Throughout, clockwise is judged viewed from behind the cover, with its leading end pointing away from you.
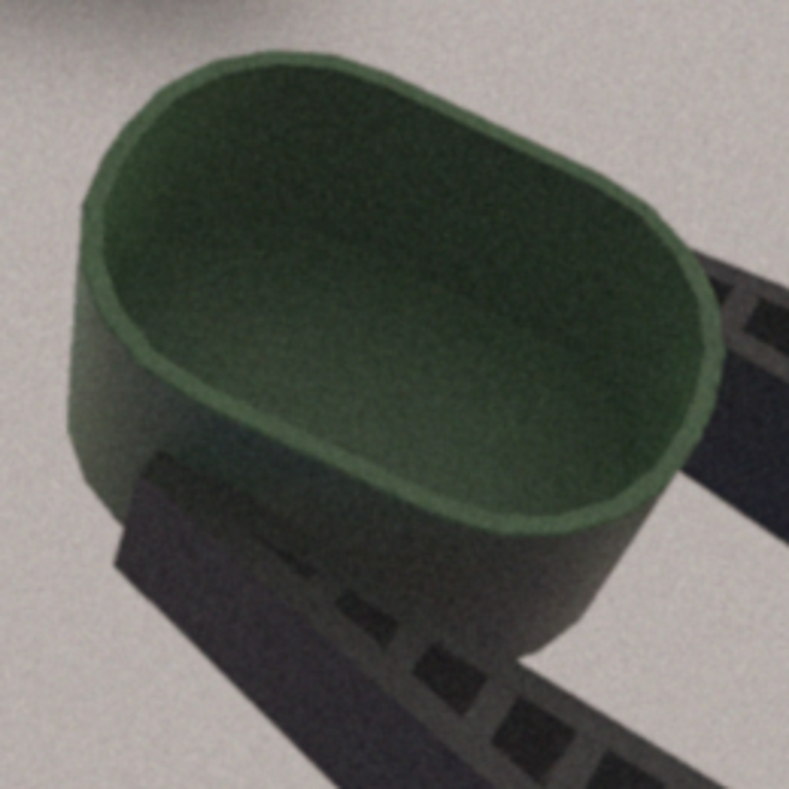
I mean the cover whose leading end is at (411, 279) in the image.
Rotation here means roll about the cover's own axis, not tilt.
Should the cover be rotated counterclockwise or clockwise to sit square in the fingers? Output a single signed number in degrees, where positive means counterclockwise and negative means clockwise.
8

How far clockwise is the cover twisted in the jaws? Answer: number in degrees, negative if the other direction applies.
8
